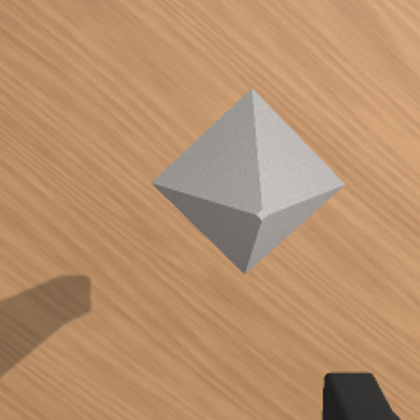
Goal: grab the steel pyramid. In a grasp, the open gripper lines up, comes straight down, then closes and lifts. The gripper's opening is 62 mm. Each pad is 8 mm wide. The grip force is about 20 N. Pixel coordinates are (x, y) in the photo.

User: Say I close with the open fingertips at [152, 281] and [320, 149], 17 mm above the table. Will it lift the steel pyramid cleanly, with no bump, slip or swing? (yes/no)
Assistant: no
